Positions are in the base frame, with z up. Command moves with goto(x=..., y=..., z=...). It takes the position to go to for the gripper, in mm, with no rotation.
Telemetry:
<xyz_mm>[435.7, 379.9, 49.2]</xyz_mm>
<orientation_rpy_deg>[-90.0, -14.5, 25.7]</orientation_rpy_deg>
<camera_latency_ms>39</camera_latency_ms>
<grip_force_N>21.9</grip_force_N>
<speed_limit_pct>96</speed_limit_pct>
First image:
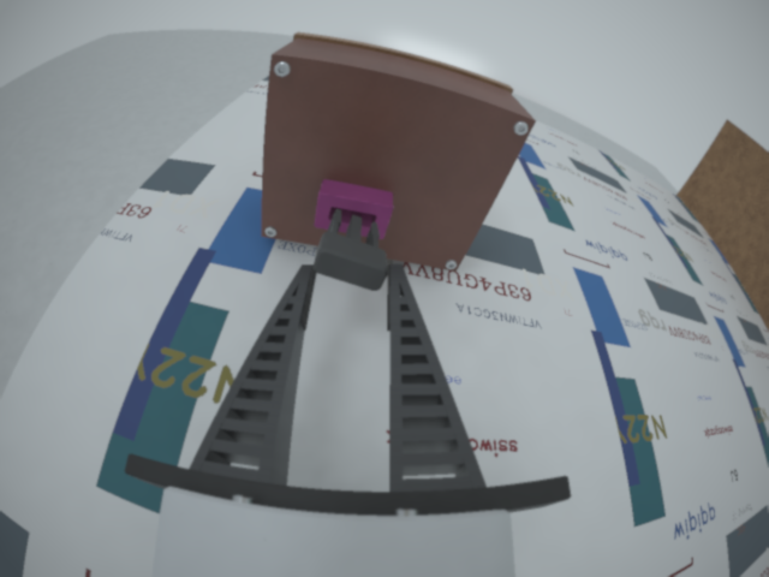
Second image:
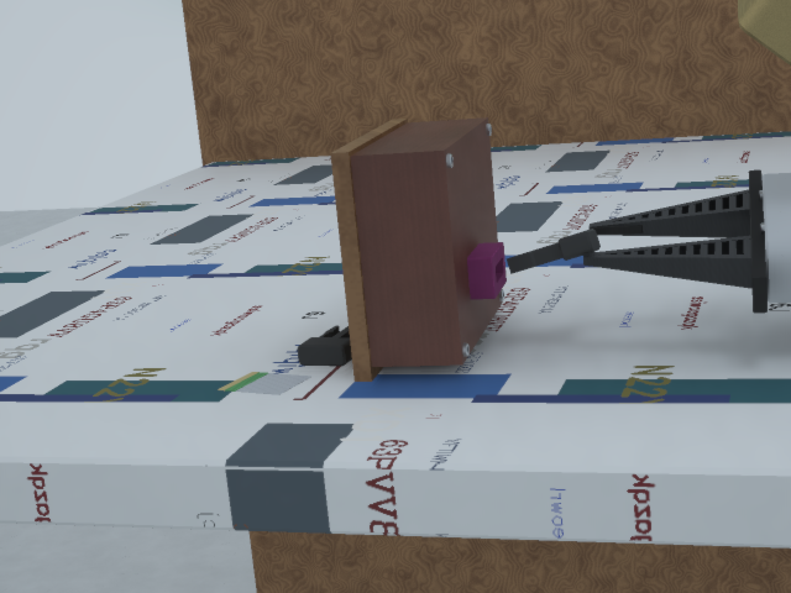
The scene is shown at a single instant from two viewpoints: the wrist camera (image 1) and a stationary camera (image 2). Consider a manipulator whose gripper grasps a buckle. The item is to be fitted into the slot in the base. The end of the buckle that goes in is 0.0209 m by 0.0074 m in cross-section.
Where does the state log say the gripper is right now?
[435.7, 379.9, 49.2]

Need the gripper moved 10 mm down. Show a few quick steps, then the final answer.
Now at [435.7, 379.9, 49.2]
Move by [0.0, 0.0, -10.0]
x: 435.7 + 0.0 = 435.7
y: 379.9 + 0.0 = 379.9
z: 49.2 - 10.0 = 39.2
Final answer: goto(x=435.7, y=379.9, z=39.2)
